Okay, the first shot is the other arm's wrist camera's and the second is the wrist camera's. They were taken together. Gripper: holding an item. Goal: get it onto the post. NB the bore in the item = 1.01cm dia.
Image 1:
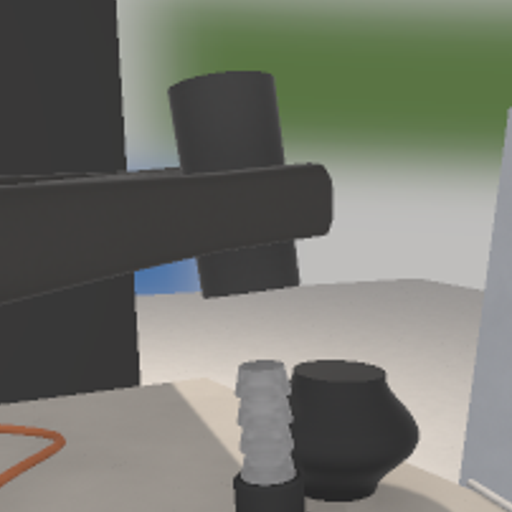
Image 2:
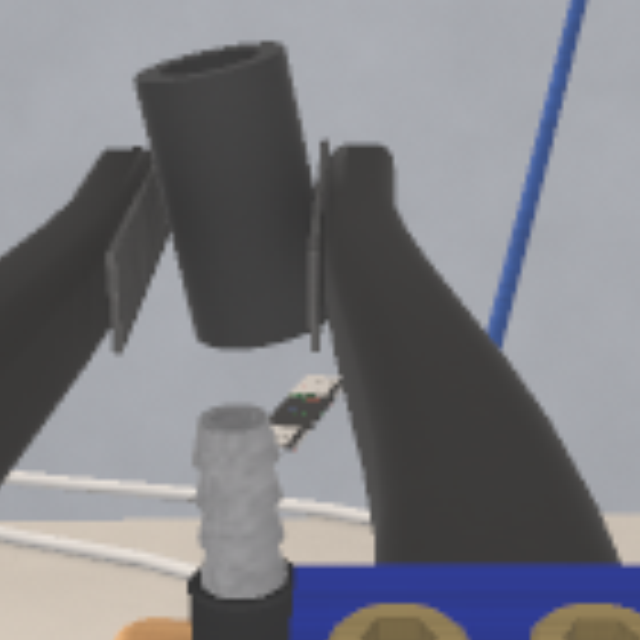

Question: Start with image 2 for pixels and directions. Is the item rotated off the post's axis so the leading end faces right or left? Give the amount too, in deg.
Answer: right, 9°
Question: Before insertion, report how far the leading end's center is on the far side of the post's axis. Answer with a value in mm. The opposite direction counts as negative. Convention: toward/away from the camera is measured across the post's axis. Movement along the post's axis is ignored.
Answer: -4
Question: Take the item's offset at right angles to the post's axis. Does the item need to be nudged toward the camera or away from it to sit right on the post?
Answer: Away from it
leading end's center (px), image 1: [251, 292]
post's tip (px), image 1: [261, 365]
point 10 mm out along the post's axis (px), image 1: [257, 302]
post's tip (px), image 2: [233, 418]
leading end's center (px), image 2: [267, 320]
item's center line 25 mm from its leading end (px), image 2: [214, 84]
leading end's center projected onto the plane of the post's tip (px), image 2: [273, 430]
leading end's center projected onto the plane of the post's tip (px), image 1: [257, 373]
